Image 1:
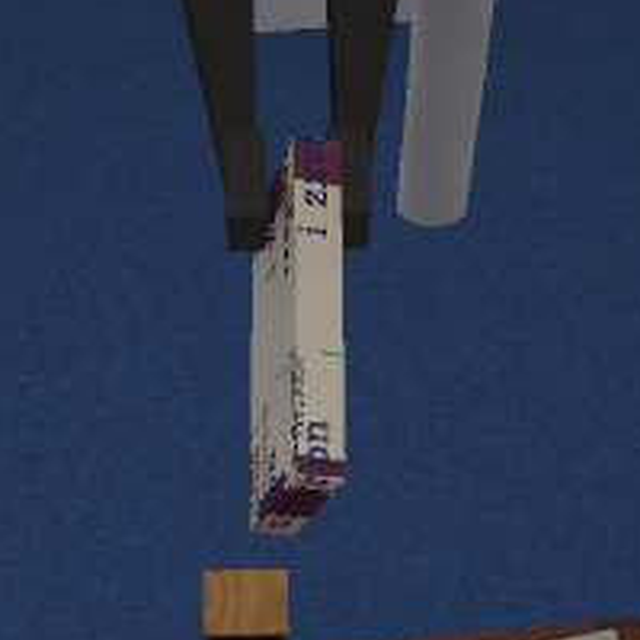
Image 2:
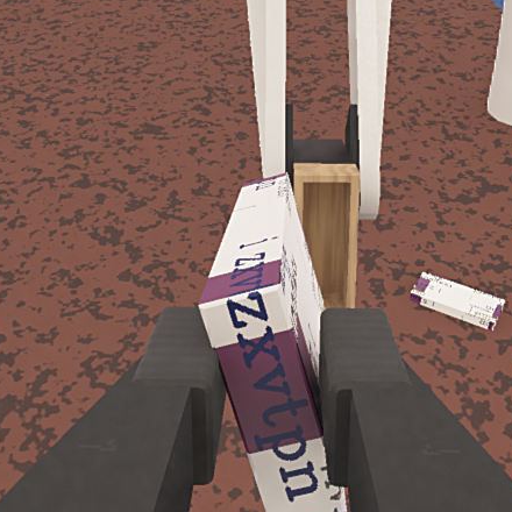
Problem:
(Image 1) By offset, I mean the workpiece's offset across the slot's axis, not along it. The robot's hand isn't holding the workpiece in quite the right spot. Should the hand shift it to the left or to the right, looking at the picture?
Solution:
It should shift it to the left.
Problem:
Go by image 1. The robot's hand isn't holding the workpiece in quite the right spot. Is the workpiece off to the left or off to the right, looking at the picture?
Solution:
It's off to the right.
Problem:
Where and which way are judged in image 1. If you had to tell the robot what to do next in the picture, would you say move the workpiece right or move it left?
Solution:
I'd say move it left.
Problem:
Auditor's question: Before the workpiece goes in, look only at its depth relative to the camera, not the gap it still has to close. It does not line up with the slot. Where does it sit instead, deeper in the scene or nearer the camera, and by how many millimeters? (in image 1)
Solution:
Nearer the camera, 4.4 mm
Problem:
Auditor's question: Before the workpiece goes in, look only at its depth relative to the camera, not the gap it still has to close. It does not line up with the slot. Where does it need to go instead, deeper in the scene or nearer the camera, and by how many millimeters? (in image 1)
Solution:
Deeper in the scene, 4.4 mm
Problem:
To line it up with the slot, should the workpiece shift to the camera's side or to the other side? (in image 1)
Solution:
the other side
